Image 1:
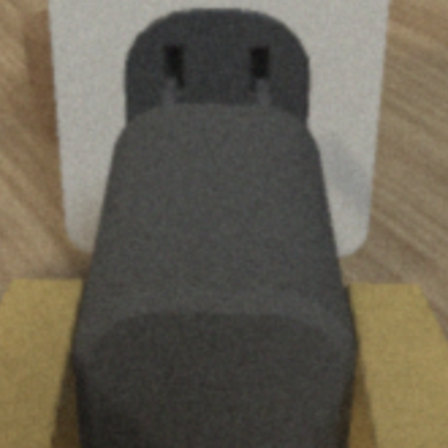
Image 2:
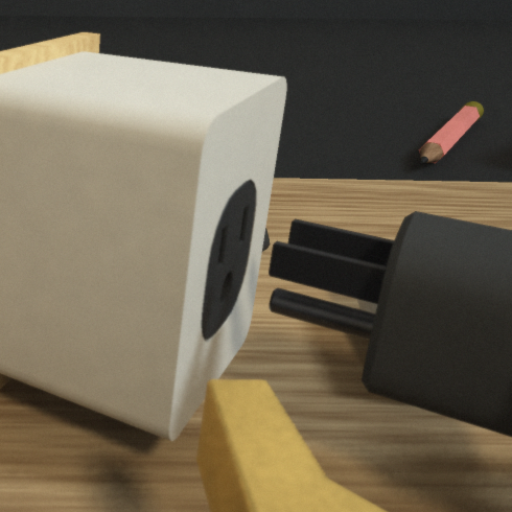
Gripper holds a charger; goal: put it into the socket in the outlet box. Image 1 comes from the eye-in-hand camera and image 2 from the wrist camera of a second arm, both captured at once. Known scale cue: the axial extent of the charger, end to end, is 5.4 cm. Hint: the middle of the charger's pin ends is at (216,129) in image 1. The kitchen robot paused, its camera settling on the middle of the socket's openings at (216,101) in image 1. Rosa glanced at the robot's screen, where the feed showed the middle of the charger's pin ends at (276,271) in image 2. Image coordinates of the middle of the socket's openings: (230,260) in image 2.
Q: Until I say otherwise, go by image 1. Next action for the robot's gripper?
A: It's lined up and straight, so push it straight in.
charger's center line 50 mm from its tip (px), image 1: (214,392)
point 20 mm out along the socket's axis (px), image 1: (216,173)
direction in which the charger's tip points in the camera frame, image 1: [0.02, -0.44, 0.90]
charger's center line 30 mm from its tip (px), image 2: (459,318)
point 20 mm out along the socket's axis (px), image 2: (340,288)
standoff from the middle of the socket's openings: 9 mm
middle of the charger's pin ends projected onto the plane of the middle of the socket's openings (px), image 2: (230,259)
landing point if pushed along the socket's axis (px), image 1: (216,100)
